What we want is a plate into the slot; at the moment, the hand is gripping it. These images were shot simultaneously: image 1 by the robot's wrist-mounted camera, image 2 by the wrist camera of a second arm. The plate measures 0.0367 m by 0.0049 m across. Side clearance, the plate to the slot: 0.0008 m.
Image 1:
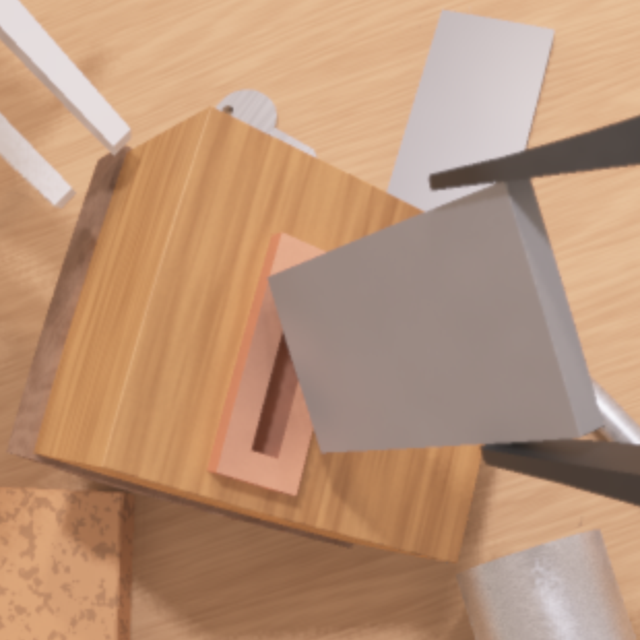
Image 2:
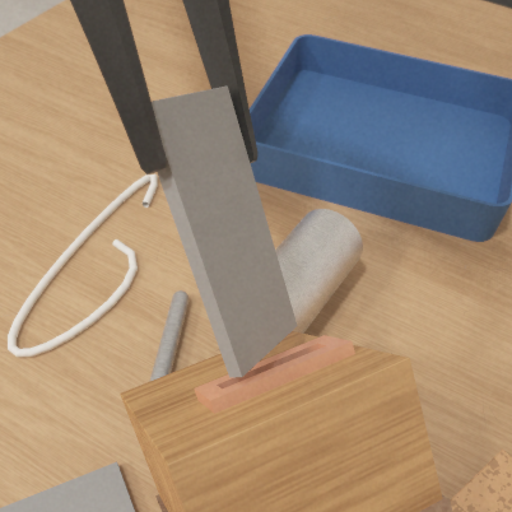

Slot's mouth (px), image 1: (288, 364)
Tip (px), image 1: (303, 362)
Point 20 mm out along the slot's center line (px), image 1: (341, 361)
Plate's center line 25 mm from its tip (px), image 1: (364, 348)
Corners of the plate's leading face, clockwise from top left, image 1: (266, 277), (287, 271), (341, 445), (320, 452)
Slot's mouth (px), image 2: (272, 365)
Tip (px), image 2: (265, 350)
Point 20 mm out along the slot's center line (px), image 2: (254, 307)
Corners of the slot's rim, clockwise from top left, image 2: (216, 385), (317, 343), (326, 345), (222, 388)
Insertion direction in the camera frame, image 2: [0.29, 0.92, 0.26]
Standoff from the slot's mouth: 5 mm
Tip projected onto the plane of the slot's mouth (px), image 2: (270, 365)
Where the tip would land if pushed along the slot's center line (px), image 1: (290, 362)
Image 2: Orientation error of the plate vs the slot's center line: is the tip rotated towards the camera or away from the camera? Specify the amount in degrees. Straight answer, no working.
6.1° away
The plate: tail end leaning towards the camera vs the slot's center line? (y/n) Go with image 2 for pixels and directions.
Yes
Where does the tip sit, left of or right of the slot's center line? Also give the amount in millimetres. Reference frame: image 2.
1 mm left
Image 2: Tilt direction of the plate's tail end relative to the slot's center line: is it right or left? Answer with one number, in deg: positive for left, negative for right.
0.6
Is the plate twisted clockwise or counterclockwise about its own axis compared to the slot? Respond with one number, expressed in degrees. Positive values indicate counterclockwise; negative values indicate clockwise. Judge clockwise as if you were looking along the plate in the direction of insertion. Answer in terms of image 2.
34.0
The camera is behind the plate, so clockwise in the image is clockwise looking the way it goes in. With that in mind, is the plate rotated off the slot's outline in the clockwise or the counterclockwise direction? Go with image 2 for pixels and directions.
It's rotated off in the counterclockwise direction.
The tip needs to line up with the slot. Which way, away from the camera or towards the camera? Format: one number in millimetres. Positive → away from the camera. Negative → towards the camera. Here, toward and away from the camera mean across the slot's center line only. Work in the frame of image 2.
0
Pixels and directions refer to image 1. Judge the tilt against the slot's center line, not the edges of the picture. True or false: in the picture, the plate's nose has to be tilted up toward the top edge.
True
